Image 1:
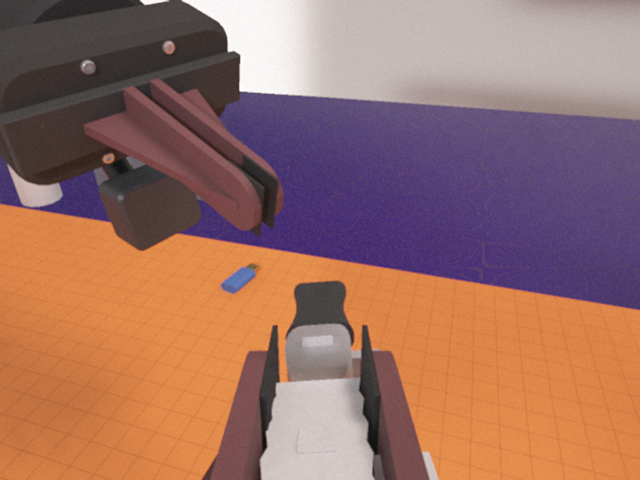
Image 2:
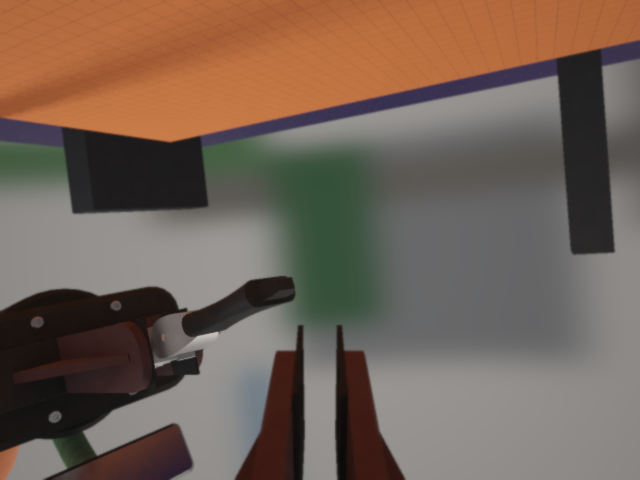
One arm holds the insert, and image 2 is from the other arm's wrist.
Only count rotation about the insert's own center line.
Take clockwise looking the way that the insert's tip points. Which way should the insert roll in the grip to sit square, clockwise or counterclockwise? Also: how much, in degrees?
4 degrees clockwise
